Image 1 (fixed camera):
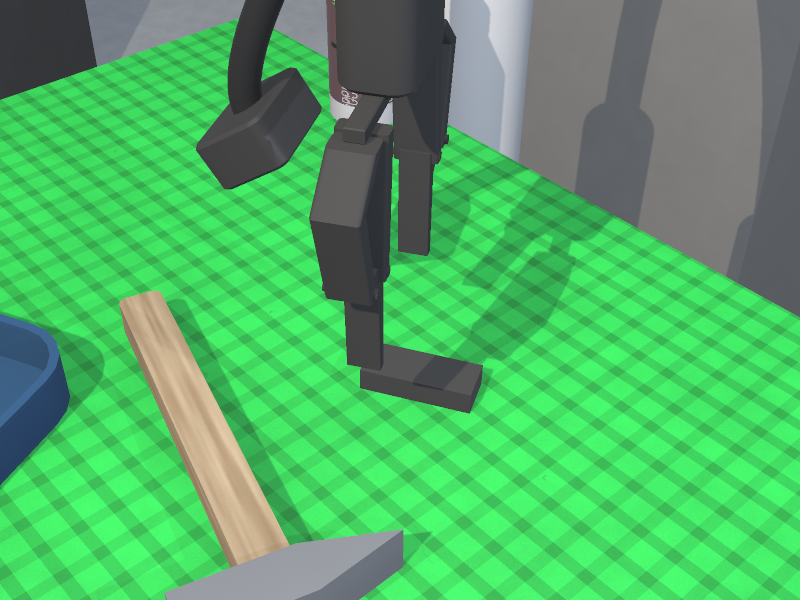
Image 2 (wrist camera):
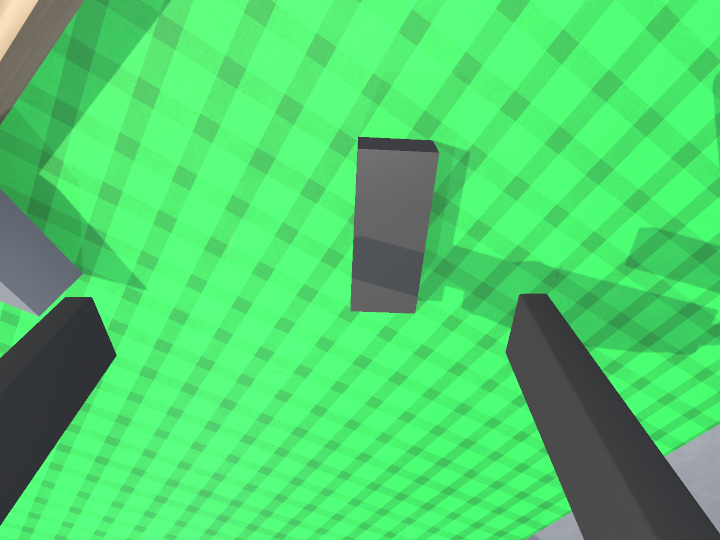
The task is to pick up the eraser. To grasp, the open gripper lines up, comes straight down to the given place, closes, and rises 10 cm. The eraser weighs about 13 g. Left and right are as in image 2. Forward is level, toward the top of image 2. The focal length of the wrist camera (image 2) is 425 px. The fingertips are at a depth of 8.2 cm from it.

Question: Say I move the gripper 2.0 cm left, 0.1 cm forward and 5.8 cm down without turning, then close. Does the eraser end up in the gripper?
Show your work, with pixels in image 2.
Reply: Open fingertips: [133, 202] and [389, 200]
Their height above the table: 0.8 cm
Way in: a finger hits the eraser at [406, 225].
Answer: No.

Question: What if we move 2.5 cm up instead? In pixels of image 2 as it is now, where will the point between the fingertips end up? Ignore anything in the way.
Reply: [290, 443]

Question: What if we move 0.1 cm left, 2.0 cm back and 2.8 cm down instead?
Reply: [319, 318]
